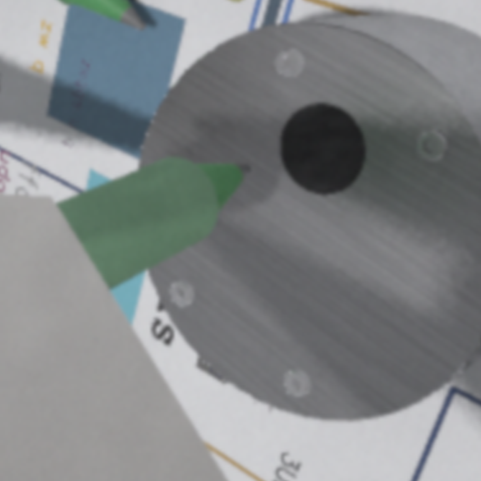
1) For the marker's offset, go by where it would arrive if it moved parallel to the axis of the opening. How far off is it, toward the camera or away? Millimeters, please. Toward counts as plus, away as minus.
-11 mm

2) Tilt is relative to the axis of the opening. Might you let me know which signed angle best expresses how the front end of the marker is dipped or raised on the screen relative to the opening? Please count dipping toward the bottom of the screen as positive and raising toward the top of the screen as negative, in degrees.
-5°

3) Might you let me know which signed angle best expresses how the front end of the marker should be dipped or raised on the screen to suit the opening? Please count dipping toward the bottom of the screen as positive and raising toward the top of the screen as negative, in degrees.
+5°

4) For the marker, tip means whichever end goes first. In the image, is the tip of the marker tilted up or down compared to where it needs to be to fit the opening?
up
